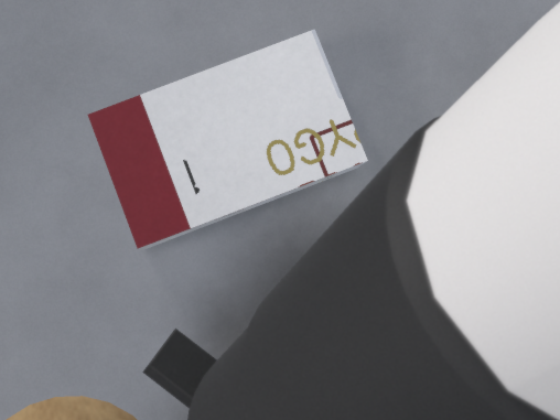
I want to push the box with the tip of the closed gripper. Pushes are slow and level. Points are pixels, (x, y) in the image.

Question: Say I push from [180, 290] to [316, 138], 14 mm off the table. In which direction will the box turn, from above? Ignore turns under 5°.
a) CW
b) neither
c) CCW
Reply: c
